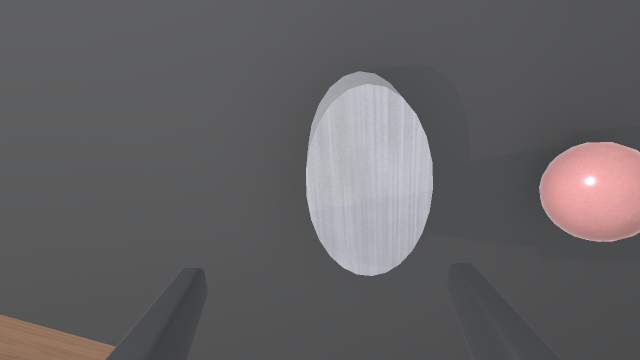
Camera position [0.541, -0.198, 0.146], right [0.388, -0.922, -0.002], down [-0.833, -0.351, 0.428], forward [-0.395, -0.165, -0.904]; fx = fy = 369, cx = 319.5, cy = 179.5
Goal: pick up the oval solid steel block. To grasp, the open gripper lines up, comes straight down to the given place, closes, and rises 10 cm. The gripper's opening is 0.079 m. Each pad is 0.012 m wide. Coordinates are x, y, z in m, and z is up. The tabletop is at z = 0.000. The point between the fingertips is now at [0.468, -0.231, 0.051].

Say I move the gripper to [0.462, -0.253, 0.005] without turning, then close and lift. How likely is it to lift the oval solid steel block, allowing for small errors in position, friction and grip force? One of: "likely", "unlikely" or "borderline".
borderline

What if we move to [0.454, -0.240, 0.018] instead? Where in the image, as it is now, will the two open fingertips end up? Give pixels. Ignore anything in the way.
[239, 258] and [425, 254]

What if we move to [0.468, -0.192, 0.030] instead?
[118, 208] and [336, 203]

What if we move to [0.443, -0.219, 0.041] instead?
[164, 301] and [376, 297]

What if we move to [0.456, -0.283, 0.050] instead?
[336, 345] and [554, 341]

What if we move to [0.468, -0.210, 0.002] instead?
[191, 190] and [371, 186]

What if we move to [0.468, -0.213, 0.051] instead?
[152, 263] and [400, 258]
